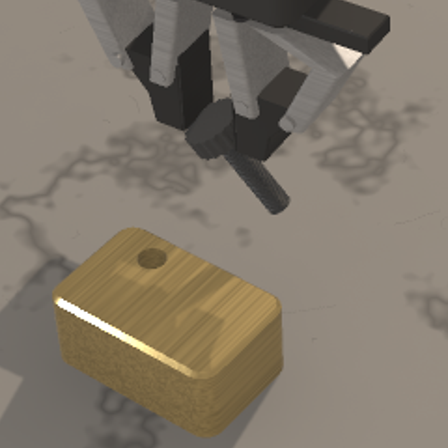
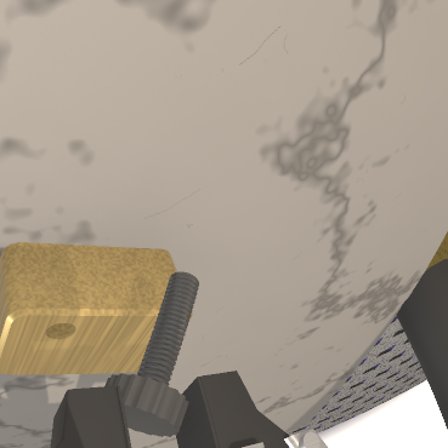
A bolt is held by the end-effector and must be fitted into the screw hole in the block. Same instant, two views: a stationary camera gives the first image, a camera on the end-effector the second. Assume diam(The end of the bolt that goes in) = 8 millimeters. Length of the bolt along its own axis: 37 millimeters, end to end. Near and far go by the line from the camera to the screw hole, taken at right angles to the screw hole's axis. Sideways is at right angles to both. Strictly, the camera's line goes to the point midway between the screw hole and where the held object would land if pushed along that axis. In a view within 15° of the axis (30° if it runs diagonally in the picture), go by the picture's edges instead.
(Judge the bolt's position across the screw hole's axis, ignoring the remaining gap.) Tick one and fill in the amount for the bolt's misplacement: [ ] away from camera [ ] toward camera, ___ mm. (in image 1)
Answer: Away from camera, 11.7 mm
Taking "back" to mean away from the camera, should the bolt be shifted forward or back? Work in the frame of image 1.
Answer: forward
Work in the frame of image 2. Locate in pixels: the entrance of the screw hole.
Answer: (60, 331)
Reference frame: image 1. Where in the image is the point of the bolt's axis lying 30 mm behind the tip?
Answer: (225, 137)
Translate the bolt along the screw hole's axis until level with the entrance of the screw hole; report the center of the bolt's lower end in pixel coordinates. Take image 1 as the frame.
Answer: (280, 224)
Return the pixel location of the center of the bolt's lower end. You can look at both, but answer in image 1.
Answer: (280, 205)
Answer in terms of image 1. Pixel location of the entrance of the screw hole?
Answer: (152, 258)
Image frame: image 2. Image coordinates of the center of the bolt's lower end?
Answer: (184, 280)
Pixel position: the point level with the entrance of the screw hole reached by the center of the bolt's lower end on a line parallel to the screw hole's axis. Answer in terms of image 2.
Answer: (175, 257)
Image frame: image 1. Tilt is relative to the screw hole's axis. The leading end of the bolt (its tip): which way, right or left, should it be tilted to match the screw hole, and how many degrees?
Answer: Left, 31°
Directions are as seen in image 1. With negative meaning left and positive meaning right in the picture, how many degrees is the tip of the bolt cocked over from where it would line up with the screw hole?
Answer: 31°
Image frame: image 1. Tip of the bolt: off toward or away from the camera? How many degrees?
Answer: Toward, 7°
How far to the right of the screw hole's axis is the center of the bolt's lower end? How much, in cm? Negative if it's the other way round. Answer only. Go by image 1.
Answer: 3.98
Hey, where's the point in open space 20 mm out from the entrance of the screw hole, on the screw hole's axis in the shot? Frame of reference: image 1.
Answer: (147, 209)
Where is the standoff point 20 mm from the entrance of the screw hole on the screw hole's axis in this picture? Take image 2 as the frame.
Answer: (69, 391)
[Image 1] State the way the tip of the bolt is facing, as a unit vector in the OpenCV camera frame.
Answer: [0.55, 0.65, 0.52]
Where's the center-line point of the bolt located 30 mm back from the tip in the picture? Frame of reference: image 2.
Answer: (148, 390)
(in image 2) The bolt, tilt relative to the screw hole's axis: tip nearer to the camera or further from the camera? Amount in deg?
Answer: 0°
